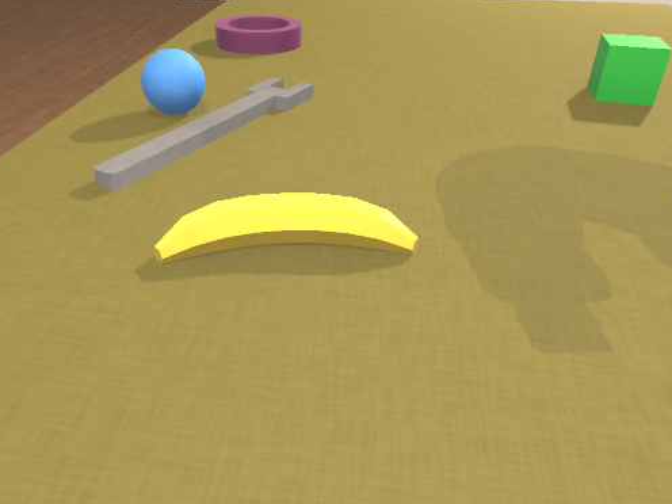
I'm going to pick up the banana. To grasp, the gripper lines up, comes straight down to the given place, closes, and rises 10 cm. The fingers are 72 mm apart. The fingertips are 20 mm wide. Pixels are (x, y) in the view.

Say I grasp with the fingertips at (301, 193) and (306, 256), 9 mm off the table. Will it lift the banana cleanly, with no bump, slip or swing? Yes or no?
Yes
